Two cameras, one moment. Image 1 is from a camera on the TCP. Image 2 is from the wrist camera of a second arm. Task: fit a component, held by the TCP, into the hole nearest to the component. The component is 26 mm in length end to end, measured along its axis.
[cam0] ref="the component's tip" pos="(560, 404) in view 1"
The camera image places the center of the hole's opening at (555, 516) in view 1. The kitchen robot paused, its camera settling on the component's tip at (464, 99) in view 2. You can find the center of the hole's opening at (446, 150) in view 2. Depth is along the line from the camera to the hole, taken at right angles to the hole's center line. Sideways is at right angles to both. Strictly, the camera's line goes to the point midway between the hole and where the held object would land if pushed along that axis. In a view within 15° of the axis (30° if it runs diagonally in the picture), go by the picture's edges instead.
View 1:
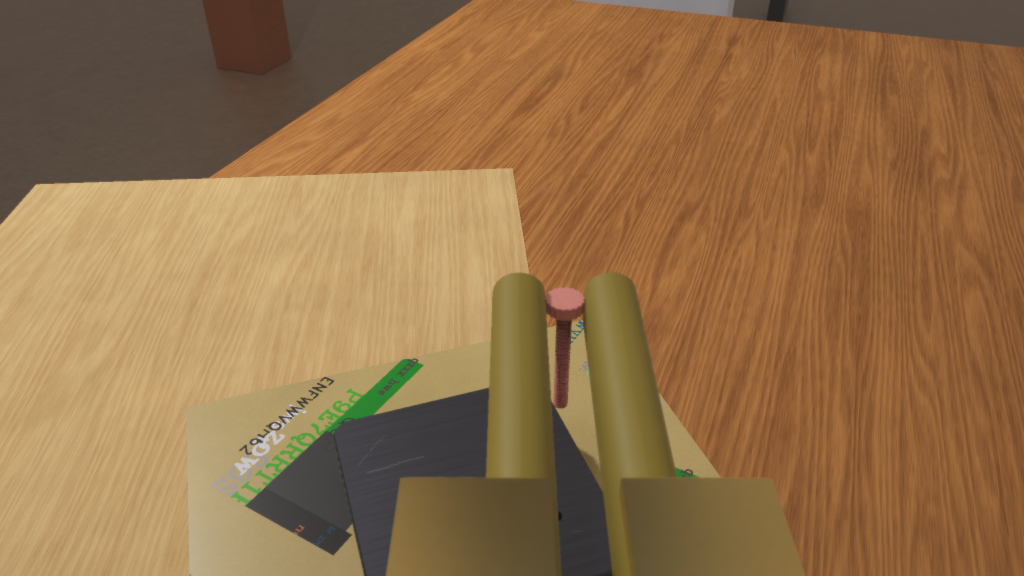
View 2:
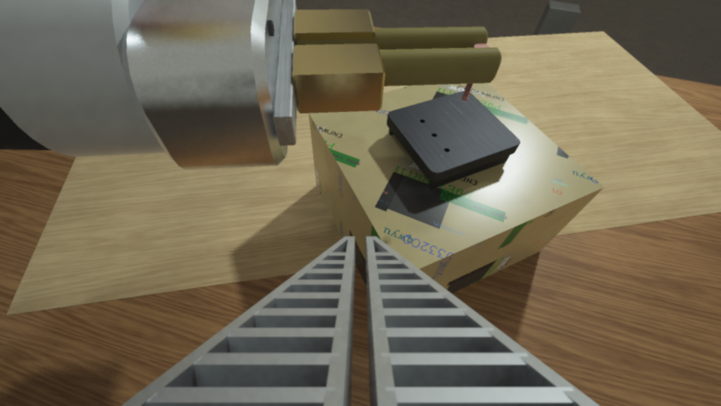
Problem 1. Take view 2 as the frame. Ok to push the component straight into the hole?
Yes. It's lined up and straight, so guide it straight in.
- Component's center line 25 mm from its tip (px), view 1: (564, 304)
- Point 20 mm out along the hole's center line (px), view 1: (558, 454)
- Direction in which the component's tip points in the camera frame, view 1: [0.00, 0.82, 0.58]
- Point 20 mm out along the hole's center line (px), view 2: (456, 122)
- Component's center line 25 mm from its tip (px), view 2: (481, 50)
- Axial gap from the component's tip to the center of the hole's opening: 34.7 mm
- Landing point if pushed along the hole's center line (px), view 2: (447, 150)
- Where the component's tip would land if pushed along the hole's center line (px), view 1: (555, 516)
